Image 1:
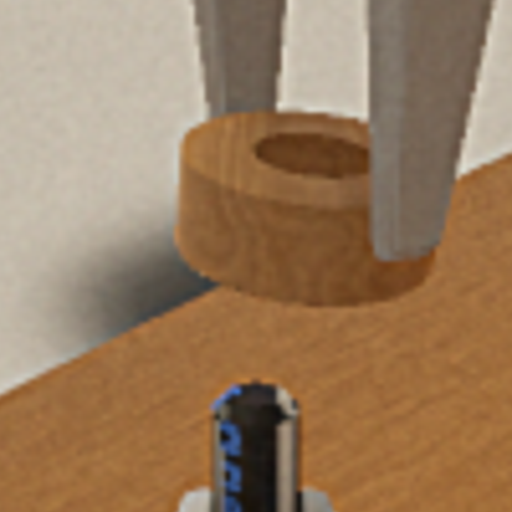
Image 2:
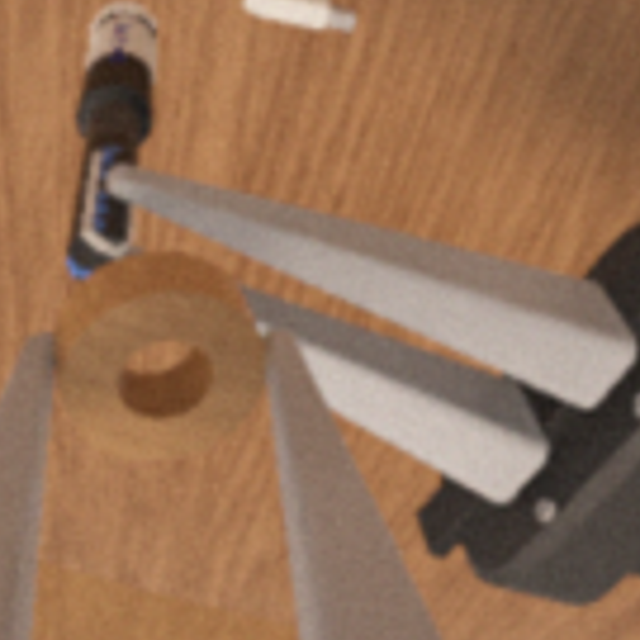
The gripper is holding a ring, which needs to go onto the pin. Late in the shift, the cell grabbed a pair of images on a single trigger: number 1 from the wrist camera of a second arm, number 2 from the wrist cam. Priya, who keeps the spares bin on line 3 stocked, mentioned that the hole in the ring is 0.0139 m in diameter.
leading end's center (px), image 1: (304, 246)
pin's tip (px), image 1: (255, 393)
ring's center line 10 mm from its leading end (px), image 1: (313, 165)
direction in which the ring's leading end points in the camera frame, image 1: [-0.08, 0.83, 0.54]
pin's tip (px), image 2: (98, 266)
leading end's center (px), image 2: (152, 335)
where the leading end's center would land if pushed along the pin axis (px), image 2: (154, 259)
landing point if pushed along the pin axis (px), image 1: (301, 419)
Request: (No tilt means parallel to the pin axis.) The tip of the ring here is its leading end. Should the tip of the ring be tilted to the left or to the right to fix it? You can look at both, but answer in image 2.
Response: The tip should be tilted to the right.
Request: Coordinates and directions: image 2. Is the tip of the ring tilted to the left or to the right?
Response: The tip is tilted to the left.
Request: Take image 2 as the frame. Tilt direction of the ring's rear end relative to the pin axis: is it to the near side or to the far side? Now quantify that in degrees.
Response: near side, 1°
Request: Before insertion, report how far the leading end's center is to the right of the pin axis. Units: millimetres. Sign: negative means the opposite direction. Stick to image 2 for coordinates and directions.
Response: 9.3
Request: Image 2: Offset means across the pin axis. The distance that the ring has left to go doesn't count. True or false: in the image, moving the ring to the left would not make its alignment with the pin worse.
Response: True
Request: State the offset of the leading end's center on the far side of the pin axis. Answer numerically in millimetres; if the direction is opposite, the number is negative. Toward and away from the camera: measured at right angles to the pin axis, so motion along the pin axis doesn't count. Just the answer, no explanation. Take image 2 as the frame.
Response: -2.0
